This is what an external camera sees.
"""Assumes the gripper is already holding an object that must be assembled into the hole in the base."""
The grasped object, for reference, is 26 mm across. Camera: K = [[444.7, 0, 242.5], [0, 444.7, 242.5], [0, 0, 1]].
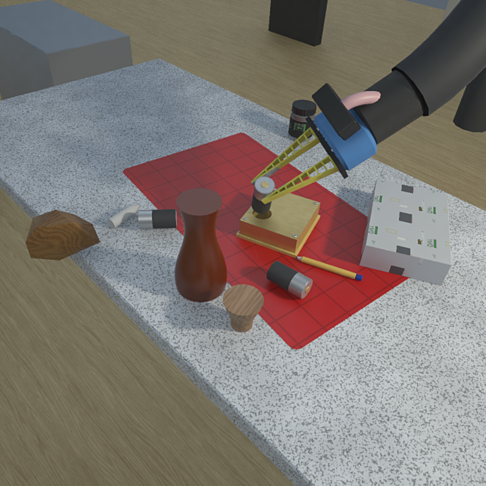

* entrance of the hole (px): [262, 213]
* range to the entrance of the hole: 60.8 cm

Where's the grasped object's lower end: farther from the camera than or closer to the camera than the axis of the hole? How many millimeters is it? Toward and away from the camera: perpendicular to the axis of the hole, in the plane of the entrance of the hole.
Can't tell exactly from this view: probably between 2.0 mm closer and 8.0 mm farther. I'd look again from closer, or from another side.

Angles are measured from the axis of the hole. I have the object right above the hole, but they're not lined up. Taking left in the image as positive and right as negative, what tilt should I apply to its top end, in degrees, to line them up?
2.8°
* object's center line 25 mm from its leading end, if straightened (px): [262, 190]
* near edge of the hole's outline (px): [261, 219]
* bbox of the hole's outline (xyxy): [252, 207, 271, 219]
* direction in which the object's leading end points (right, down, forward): [-0.06, 0.45, 0.89]

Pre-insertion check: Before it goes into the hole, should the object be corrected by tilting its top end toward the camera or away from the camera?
Its top end should be tilted 21.7° away from the camera.
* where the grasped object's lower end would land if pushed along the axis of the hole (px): [260, 210]
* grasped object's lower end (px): [261, 205]
